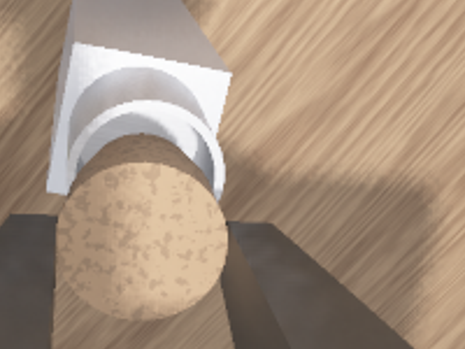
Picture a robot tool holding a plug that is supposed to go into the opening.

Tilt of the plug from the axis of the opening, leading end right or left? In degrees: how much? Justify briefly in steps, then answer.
Leading end at [140, 186]
20 mm back along its center line: [141, 232]
If it were straight, that would be at [148, 233]
The difference has a component of 6.7 px left
At about 6.52 px/mm, that's 6.7 / 6.52 = 1.0 mm
Its tail end leans asin(1.0 / 20) = 3° that way, so its leading end points right
Answer: right, 3°

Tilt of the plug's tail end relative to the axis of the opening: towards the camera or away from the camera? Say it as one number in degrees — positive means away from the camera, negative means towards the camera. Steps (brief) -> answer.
Leading end at [140, 186]
20 mm back along its center line: [141, 232]
If it were straight, that would be at [148, 233]
The difference has a component of 1.9 px towards the camera
At about 5.96 px/mm, that's 1.9 / 5.96 = 0.3 mm
Its tail end leans asin(0.3 / 20) = 1° that way, so its leading end points away from the camera
Answer: -1
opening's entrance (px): [145, 177]
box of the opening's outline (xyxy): [75, 110, 214, 241]
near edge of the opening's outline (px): [133, 111]
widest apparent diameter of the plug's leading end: 111 px
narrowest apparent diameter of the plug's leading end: 104 px
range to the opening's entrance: 15.9 cm
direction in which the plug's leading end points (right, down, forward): [0.07, -0.42, 0.90]
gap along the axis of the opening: 5.1 mm
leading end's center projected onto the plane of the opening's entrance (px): [138, 176]
